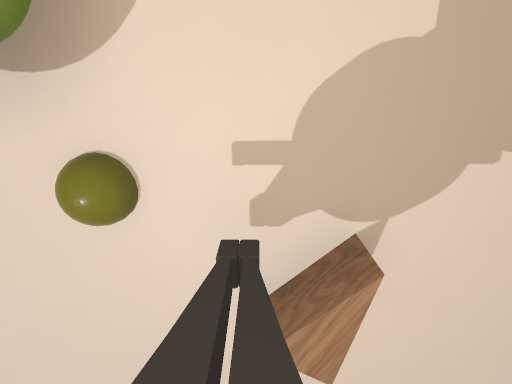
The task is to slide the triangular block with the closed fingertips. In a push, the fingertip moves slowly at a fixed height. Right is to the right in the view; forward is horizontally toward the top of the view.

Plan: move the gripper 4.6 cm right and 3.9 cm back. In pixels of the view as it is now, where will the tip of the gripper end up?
[328, 317]

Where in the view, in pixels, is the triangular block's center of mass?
[315, 312]

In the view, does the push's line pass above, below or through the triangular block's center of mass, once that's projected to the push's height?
Above it

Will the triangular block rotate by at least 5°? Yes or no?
Yes

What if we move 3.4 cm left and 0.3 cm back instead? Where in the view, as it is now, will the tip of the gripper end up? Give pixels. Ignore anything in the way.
[170, 259]

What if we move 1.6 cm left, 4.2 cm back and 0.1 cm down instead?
[213, 319]
